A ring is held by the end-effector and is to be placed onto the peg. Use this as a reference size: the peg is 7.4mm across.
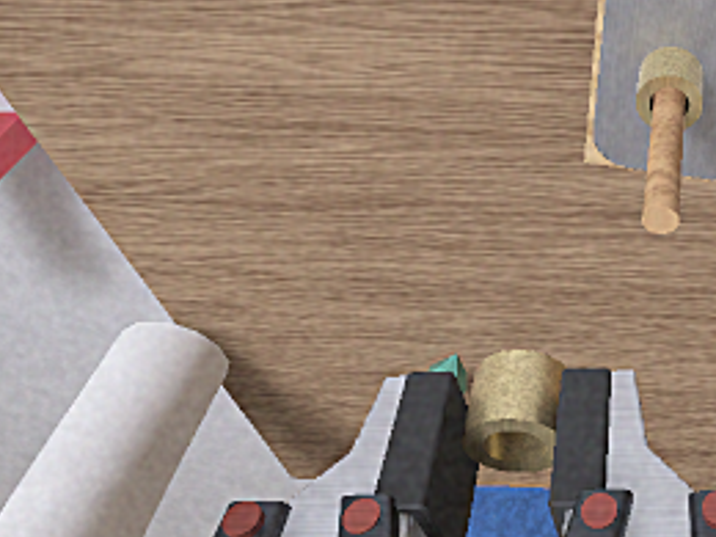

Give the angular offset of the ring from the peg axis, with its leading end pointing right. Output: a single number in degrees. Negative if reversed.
-3
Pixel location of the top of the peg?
(660, 220)
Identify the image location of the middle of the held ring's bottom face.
(524, 378)
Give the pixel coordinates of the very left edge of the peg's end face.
(642, 217)
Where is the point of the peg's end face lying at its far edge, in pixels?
(657, 233)
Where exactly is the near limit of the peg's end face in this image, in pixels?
(663, 207)
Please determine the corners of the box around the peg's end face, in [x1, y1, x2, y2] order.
[642, 206, 679, 233]
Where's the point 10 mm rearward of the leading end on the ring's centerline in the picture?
(517, 431)
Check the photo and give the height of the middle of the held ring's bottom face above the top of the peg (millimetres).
40.2 mm
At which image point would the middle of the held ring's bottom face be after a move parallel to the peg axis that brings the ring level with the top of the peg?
(559, 211)
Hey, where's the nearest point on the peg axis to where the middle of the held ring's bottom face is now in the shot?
(647, 388)
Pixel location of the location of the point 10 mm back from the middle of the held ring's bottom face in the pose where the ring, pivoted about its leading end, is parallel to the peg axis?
(513, 431)
